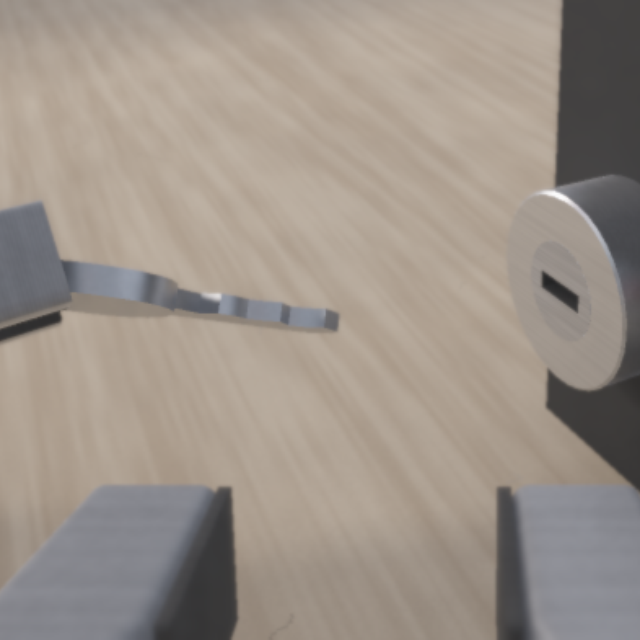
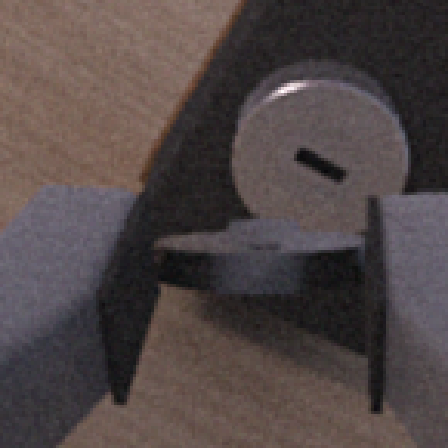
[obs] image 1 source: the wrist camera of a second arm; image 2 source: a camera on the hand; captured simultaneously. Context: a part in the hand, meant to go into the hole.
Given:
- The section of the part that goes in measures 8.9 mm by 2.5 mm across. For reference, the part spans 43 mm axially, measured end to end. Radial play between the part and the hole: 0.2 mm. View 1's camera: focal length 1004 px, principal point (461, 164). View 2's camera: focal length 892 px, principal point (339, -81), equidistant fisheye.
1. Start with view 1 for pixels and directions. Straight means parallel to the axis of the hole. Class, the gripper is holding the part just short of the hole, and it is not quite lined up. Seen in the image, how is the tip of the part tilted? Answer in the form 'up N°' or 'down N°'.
down 22°
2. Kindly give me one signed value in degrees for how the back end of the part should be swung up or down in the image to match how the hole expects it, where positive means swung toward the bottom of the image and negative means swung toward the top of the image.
+22°
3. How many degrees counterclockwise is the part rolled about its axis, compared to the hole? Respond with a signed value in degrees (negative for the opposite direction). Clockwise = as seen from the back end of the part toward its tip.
32
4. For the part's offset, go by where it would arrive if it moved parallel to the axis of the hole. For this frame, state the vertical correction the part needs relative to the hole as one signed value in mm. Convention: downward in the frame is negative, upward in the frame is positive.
-4.3 mm
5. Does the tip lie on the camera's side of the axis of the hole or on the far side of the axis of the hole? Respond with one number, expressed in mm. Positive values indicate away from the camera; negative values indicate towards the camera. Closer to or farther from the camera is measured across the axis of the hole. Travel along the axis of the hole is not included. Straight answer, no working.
7.8
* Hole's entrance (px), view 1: (559, 291)
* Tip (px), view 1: (335, 323)
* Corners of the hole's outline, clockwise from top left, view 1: (542, 269), (579, 296), (578, 313), (541, 286)
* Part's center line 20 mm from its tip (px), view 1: (190, 303)
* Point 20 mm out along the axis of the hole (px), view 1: (439, 326)
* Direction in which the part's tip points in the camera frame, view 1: [0.88, 0.19, 0.42]
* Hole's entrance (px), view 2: (320, 165)
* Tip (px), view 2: (265, 228)
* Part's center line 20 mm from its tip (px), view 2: (264, 245)
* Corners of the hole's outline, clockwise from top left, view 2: (301, 145), (348, 171), (339, 184), (292, 159)
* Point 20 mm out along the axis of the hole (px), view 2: (323, 218)
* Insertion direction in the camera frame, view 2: [-0.04, -0.12, 0.99]
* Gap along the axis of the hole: 31.4 mm
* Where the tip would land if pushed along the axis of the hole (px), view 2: (272, 143)
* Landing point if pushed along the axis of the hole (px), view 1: (525, 270)
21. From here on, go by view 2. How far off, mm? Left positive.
8.0 mm
